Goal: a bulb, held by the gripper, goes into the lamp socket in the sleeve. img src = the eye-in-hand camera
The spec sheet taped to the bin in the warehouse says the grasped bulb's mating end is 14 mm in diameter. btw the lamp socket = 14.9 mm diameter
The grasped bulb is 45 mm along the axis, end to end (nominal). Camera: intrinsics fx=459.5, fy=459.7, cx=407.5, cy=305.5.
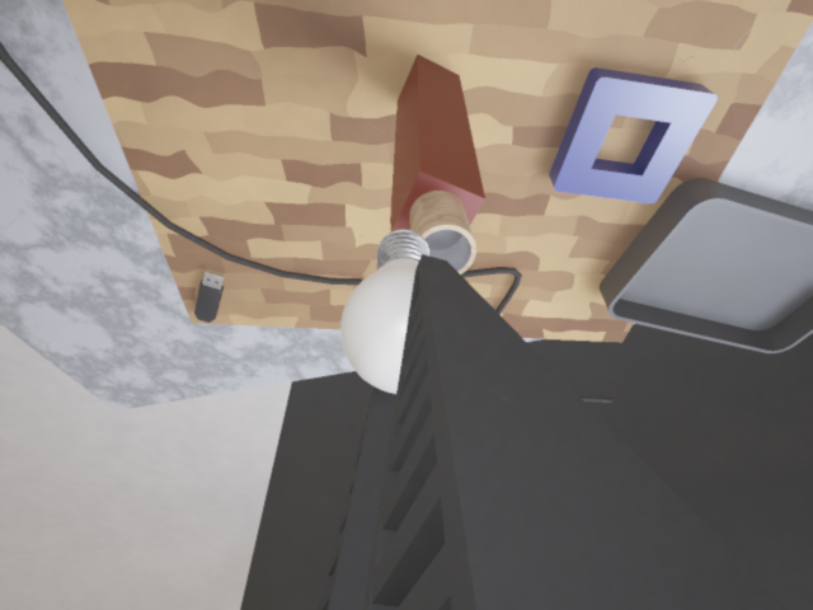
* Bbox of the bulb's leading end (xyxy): [378, 228, 427, 270]

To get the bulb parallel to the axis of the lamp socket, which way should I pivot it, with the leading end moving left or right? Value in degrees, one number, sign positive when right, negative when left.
-2
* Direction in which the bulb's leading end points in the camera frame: [-0.02, -0.65, 0.76]
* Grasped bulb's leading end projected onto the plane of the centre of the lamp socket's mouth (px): (402, 244)
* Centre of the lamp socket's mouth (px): (444, 253)
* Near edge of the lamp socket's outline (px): (442, 229)
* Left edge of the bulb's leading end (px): (378, 253)

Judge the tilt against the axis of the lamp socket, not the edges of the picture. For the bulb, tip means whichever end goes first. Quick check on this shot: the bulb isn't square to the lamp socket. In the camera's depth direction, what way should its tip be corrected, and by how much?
Away from the camera, 2°

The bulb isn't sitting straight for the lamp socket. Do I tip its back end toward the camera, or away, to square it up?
Toward

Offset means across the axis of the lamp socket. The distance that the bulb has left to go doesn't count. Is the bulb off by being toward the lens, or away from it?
Toward the lens, 4.7 mm.
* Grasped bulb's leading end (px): (403, 250)
